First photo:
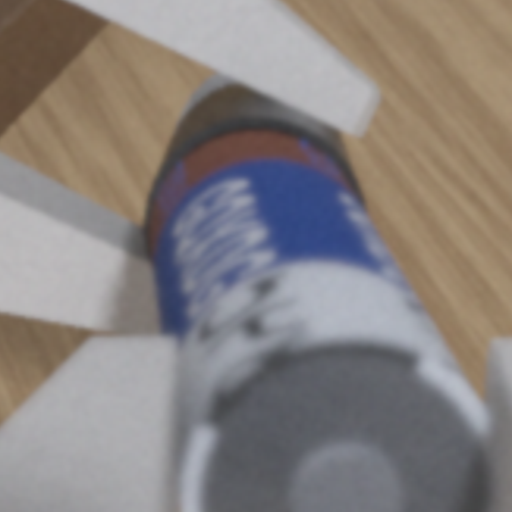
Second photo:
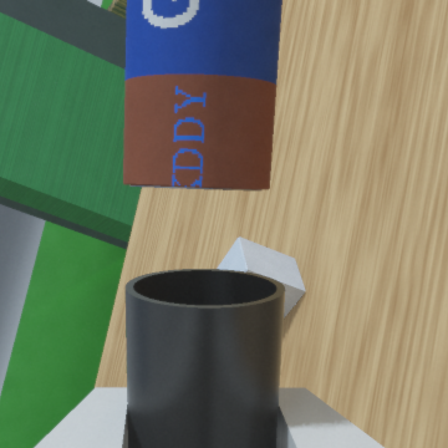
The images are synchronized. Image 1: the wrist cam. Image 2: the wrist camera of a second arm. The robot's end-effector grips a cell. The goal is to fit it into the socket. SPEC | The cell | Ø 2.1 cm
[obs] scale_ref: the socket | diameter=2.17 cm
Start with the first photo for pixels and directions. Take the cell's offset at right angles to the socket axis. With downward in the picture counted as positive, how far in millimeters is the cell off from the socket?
-1.8 mm
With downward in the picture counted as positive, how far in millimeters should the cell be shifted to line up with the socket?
+1.8 mm
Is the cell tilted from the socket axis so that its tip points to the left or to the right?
Left
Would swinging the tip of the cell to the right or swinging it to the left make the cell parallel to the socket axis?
Right
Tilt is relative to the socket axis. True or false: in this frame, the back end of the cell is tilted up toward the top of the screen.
False
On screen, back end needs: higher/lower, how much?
Higher, 4.5°
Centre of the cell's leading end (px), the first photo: (255, 233)
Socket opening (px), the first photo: (255, 227)
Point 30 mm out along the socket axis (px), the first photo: (254, 280)
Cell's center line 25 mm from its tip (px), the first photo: (278, 302)
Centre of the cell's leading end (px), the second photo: (196, 188)
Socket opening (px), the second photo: (204, 286)
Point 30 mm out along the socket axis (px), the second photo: (209, 72)
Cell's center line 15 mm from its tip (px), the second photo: (200, 77)
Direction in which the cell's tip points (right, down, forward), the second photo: [-0.03, 0.97, 0.25]
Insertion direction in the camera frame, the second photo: [0.00, 0.94, 0.35]
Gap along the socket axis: 14.5 mm
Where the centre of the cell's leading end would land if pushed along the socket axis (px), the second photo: (194, 287)
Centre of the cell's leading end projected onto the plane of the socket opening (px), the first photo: (255, 211)
